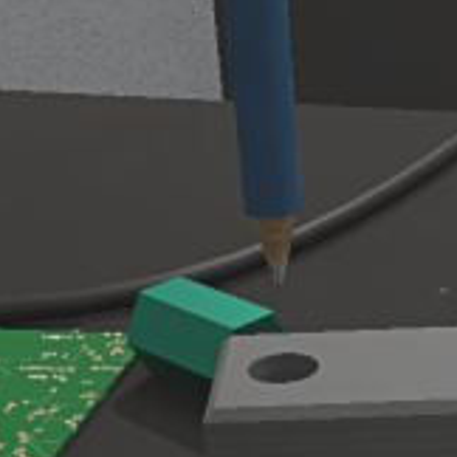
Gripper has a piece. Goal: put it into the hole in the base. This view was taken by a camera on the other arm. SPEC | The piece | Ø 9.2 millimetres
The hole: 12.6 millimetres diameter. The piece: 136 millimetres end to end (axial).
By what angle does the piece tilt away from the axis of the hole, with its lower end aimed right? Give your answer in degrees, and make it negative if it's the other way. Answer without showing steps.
0
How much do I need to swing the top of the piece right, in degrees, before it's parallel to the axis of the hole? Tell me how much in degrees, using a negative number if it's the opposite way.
0
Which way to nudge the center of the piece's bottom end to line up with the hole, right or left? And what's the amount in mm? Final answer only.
0.6 mm left
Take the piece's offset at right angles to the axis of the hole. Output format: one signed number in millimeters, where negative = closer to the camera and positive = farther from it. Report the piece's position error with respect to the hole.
-5.1
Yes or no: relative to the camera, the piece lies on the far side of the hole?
No
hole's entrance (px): [283, 368]
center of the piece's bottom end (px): [279, 281]
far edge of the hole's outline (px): [282, 353]
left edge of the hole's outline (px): [247, 371]
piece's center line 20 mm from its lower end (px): [268, 157]
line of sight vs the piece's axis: 69°
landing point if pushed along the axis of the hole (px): [287, 380]
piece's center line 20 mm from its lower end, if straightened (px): [269, 157]
